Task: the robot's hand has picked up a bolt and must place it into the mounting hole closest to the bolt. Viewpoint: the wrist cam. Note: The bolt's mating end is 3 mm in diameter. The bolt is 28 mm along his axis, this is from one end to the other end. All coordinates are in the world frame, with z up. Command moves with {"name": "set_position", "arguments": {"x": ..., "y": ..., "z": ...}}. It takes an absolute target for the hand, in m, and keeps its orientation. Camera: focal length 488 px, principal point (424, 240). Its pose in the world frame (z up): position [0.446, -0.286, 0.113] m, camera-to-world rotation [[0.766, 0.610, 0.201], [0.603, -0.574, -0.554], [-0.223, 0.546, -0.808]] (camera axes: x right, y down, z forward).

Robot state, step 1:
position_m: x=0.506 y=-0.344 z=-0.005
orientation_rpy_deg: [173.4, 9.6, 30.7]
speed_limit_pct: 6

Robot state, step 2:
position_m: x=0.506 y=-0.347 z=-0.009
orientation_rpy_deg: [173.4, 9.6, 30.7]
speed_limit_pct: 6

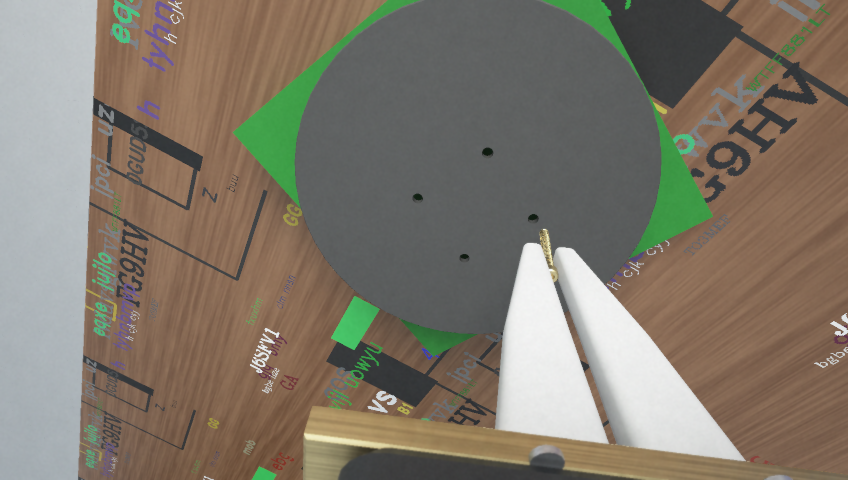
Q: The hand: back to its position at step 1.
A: {"name": "set_position", "arguments": {"x": 0.506, "y": -0.344, "z": -0.005}}
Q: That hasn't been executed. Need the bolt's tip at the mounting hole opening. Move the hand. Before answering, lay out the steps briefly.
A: Now at x=0.506 y=-0.347 z=-0.009
Move by x=-0.003 y=-0.002 z=-0.007
x: 0.506 - 0.003 = 0.503
y: -0.347 - 0.002 = -0.349
z: -0.009 - 0.007 = -0.016
So: {"name": "set_position", "arguments": {"x": 0.503, "y": -0.349, "z": -0.016}}
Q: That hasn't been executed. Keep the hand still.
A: {"name": "set_position", "arguments": {"x": 0.506, "y": -0.347, "z": -0.009}}
